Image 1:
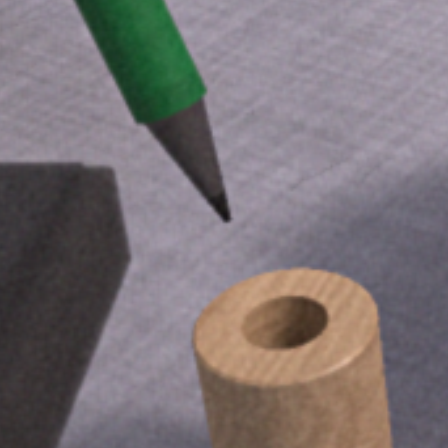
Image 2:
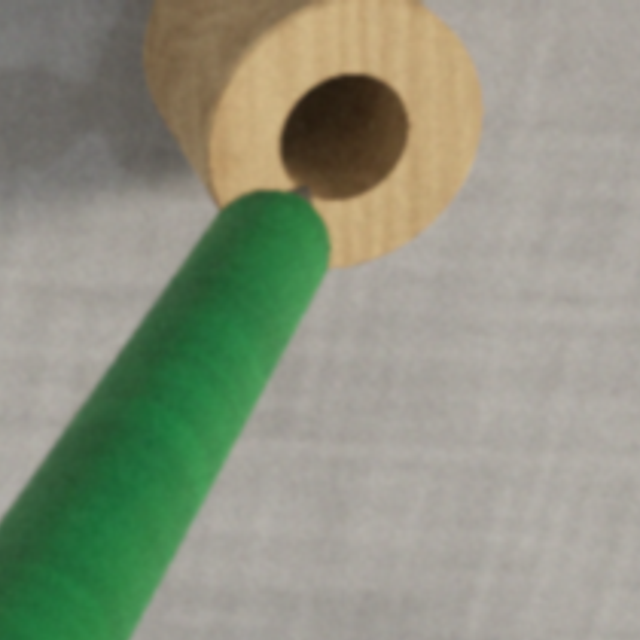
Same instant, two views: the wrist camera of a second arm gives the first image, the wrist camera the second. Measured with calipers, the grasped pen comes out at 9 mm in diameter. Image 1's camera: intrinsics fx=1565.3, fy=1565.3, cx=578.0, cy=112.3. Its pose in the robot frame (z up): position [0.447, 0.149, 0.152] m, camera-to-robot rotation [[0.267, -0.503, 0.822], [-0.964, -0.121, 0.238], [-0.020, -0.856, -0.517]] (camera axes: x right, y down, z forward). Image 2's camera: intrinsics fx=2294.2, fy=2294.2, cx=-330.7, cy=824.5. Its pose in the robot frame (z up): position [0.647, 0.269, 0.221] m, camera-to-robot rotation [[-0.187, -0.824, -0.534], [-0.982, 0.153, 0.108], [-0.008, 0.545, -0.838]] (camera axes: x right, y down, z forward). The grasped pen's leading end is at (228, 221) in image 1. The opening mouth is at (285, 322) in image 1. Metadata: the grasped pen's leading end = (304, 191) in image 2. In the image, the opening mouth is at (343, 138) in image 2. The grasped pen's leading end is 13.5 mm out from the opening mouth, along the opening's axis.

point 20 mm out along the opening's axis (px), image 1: (265, 187)
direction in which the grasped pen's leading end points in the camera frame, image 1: [0.35, 0.88, 0.32]
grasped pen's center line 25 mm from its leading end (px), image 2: (242, 290)
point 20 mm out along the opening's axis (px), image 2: (407, 216)
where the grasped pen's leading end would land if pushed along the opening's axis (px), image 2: (267, 140)
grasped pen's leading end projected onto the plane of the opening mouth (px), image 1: (242, 309)
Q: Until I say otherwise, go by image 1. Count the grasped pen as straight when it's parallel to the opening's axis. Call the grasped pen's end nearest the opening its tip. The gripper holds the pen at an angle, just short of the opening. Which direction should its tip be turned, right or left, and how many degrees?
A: Left, 15.9 degrees
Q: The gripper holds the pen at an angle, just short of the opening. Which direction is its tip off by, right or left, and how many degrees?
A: Right, 15.9 degrees
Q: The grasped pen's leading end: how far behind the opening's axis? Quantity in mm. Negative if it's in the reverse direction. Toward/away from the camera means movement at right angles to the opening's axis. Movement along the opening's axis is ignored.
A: 4
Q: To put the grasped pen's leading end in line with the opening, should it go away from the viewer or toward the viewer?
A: toward
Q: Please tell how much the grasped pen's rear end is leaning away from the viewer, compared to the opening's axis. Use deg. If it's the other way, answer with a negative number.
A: 15.8
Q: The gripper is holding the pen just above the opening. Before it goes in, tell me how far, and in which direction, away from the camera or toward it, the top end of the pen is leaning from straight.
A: 15.8 degrees, away from the camera
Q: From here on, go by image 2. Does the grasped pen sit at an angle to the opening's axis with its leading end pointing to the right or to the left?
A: right
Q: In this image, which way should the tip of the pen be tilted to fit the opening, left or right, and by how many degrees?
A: Left, 22.3 degrees
